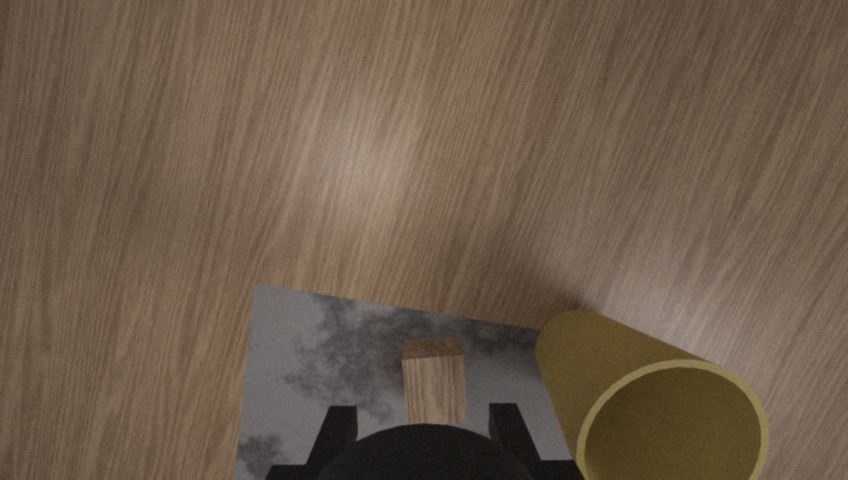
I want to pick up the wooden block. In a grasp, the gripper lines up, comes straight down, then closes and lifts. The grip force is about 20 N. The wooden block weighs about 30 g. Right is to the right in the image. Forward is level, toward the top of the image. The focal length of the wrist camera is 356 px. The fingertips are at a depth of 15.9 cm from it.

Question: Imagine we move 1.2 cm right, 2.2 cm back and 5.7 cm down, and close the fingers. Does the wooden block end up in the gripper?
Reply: No.

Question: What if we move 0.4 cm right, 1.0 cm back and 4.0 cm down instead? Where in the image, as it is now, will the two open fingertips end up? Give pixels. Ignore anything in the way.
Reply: (377, 387) and (480, 386)

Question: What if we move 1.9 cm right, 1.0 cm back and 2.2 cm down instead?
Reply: (402, 407) and (516, 405)

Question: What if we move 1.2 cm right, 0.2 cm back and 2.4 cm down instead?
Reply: (390, 390) and (503, 389)

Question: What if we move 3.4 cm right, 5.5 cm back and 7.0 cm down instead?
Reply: (430, 424) and (517, 422)

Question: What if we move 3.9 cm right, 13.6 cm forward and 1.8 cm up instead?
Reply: (452, 83) and (623, 82)

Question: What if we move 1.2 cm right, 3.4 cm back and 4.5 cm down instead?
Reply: (394, 420) and (493, 418)

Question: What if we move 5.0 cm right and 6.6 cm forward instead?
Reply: (474, 271) and (612, 270)

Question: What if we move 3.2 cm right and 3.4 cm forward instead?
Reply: (429, 344) and (562, 342)
